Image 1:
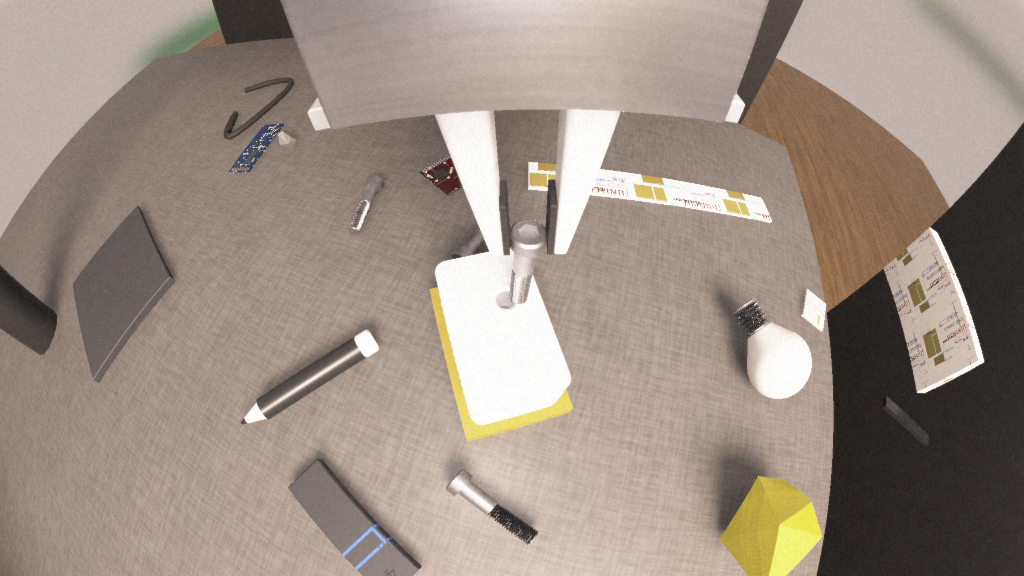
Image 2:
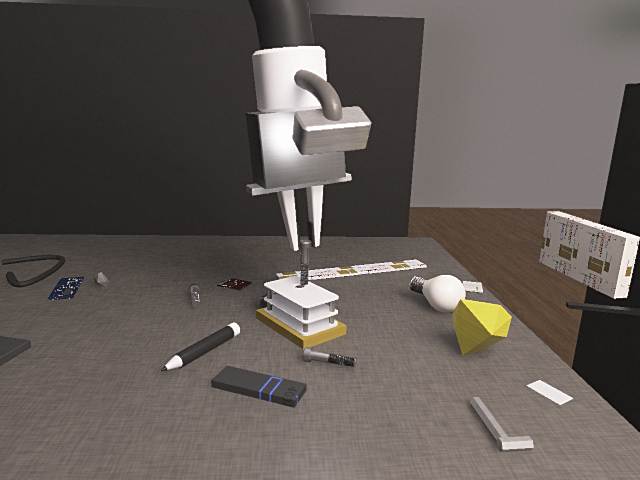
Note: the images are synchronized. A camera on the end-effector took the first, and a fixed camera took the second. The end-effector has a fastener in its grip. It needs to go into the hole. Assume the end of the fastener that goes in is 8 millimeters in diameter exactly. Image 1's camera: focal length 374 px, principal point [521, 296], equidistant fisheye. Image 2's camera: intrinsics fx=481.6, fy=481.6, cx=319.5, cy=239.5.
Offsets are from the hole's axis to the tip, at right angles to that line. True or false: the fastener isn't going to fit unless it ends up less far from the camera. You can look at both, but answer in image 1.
True
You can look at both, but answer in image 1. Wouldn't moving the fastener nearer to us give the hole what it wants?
Yes
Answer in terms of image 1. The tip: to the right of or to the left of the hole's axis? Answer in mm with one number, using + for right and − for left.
5
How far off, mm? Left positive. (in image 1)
-5 mm
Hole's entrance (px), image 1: [506, 298]
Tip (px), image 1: [518, 297]
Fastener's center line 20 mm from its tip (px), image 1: [522, 271]
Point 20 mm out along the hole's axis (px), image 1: [508, 272]
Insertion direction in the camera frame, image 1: [-0.09, 0.48, 0.87]
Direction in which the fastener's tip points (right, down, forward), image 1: [-0.09, 0.48, 0.87]
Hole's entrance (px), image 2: [299, 285]
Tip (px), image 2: [304, 284]
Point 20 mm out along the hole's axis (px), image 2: [299, 265]
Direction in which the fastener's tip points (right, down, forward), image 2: [-0.03, 0.96, 0.27]
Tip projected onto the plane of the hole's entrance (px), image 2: [304, 285]
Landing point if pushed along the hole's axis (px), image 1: [518, 298]
